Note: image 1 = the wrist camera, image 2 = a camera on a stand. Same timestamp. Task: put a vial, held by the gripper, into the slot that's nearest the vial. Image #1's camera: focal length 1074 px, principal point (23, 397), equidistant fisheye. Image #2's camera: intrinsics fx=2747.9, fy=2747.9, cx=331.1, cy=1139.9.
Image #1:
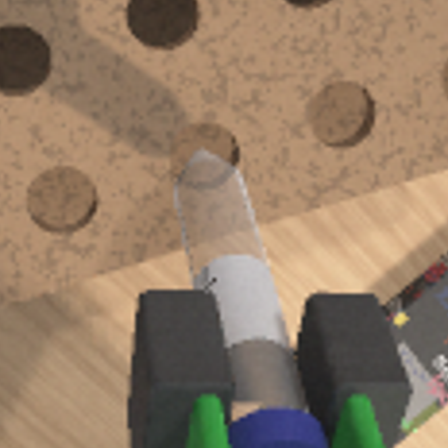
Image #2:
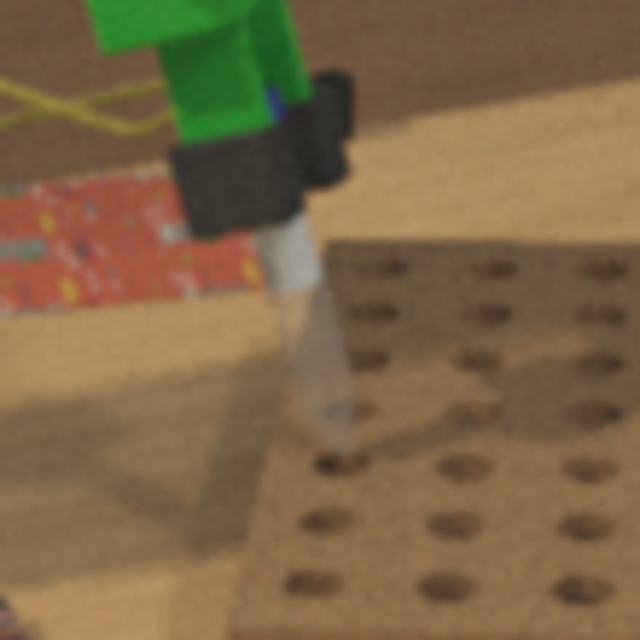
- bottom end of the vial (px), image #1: (200, 156)
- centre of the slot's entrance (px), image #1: (204, 156)
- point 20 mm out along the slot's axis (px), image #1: (229, 188)
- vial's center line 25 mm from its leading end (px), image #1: (221, 240)
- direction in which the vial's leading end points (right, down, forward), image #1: [0.00, -0.69, 0.72]
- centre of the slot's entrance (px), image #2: (340, 464)
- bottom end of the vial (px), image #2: (343, 455)
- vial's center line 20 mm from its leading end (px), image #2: (317, 363)
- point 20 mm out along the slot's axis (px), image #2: (337, 374)
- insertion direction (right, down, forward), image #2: [0.03, 0.77, 0.64]
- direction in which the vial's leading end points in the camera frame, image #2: [0.27, 0.83, 0.49]
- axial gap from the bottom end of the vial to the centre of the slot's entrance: 1.7 mm
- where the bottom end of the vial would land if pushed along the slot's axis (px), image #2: (343, 463)
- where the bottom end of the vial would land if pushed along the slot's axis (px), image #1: (198, 154)

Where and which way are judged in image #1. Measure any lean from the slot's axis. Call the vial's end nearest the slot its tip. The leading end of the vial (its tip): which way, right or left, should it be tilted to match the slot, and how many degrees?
Left, 2°

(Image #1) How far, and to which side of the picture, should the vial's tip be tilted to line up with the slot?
2° to the left

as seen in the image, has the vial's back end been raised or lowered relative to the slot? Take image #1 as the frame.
it's been lowered.

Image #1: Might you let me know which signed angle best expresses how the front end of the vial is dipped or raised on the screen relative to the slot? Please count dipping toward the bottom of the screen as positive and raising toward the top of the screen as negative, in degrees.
-17°
